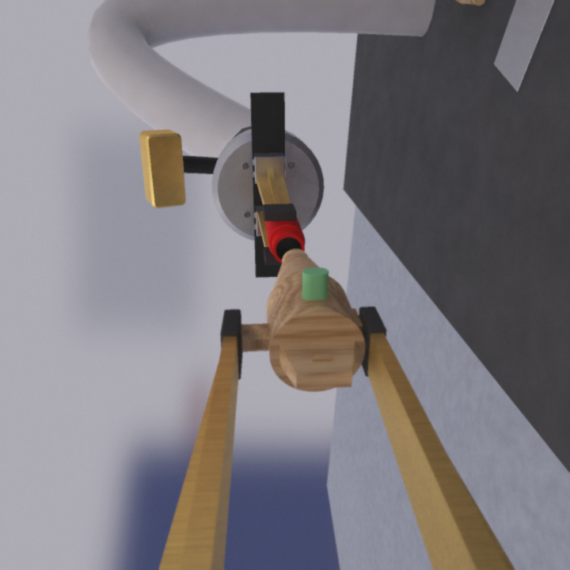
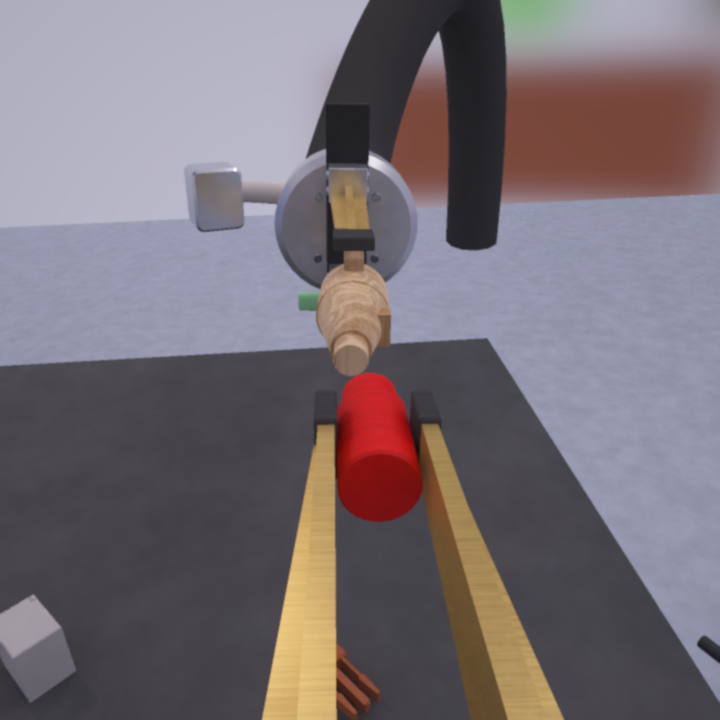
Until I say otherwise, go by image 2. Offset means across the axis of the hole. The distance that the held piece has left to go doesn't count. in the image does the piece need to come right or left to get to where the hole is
right

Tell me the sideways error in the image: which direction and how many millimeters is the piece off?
Left, 4 mm

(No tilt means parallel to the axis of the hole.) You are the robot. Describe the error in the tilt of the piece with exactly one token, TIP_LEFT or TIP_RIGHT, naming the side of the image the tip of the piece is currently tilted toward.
TIP_LEFT

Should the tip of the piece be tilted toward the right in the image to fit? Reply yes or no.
yes

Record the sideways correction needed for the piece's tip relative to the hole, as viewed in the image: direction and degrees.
Right, 3°
